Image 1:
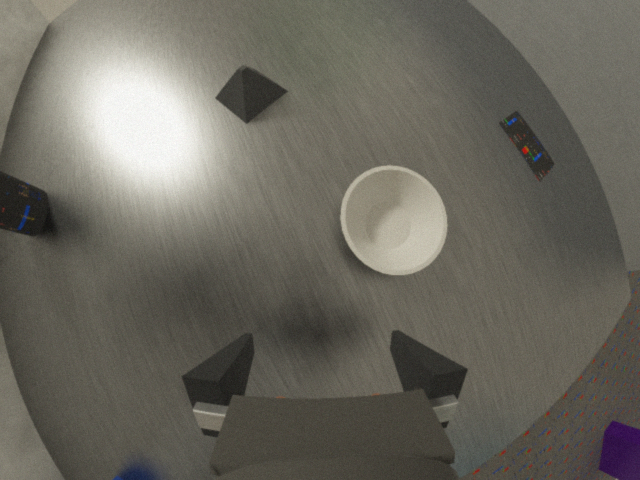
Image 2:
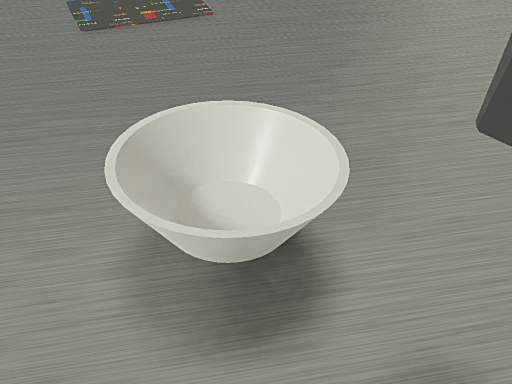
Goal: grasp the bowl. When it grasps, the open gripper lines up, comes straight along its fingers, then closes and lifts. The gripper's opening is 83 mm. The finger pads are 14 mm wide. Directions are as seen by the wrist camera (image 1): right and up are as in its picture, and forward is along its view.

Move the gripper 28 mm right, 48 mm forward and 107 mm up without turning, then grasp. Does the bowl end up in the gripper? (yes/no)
no

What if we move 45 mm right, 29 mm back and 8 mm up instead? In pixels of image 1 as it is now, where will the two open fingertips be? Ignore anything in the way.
[331, 353] and [480, 336]

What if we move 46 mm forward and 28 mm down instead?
[269, 353] and [374, 351]

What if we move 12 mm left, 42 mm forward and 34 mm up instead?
[249, 277] and [362, 276]

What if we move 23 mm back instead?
[242, 358] and [401, 355]
